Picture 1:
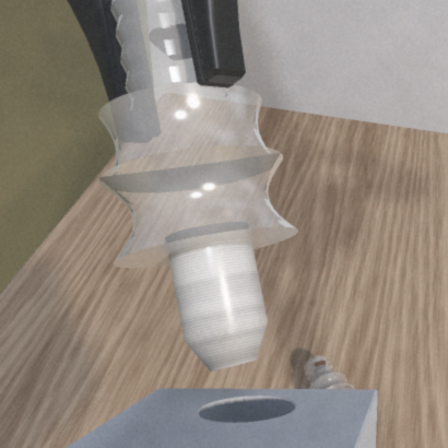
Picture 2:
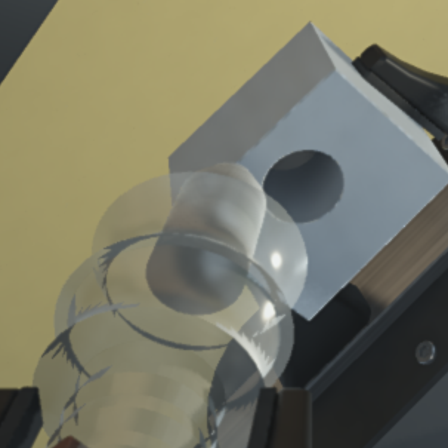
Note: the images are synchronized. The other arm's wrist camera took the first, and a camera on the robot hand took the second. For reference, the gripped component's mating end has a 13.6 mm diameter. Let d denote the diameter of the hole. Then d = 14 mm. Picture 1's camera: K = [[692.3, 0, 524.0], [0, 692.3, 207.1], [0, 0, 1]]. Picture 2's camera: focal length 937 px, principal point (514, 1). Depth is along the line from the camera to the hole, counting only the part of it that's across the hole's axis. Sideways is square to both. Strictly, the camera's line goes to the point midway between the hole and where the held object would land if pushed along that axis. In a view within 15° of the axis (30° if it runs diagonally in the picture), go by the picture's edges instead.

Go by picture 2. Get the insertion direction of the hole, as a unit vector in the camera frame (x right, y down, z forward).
[-0.36, -0.29, 0.89]
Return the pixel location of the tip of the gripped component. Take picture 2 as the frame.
(230, 181)
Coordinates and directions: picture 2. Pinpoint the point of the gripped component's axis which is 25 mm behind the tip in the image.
(194, 280)
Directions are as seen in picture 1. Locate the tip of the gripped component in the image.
(233, 365)
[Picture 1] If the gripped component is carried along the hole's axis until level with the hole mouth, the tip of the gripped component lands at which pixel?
(232, 388)
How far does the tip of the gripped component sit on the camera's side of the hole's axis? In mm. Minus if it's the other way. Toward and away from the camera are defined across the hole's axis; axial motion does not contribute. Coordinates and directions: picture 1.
-13
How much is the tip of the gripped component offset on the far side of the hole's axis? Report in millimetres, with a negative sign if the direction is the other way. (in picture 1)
13
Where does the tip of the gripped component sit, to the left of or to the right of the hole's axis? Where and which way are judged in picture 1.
left
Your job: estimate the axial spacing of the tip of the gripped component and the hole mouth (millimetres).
4
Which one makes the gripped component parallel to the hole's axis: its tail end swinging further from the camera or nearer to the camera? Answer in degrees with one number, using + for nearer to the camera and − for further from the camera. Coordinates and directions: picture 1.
12
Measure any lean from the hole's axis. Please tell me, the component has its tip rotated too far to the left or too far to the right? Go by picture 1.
Too far to the right.
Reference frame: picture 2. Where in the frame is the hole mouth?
(303, 187)
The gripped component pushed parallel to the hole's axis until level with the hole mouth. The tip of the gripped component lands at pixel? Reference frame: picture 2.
(228, 171)
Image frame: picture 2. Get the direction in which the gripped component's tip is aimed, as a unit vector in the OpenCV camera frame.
[-0.08, -0.37, 0.93]
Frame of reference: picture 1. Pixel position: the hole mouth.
(248, 408)
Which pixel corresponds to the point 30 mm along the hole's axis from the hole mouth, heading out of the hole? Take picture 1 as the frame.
(255, 216)
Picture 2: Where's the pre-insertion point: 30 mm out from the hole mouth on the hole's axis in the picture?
(337, 284)
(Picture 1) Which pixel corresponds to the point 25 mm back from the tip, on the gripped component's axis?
(206, 225)
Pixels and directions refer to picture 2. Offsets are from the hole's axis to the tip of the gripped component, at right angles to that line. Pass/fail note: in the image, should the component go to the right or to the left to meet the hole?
To the right
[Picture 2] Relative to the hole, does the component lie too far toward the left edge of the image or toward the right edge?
It lies too far toward the left edge.
